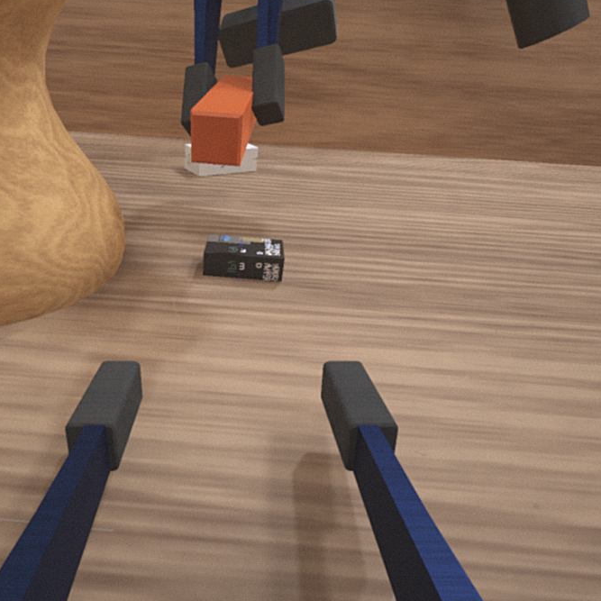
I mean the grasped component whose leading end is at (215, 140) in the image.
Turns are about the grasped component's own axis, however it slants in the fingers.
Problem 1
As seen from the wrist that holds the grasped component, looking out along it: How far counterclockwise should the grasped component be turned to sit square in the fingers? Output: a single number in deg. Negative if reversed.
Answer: -16

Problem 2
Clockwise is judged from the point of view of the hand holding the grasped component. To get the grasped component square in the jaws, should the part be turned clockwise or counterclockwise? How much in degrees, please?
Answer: Clockwise, 16 degrees

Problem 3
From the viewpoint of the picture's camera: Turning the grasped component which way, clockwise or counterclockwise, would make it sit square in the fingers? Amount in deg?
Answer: Counterclockwise, 16 degrees

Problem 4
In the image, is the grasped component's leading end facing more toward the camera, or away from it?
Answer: Toward

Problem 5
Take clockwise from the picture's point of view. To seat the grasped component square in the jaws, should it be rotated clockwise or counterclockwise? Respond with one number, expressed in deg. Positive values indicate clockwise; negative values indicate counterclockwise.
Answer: -16
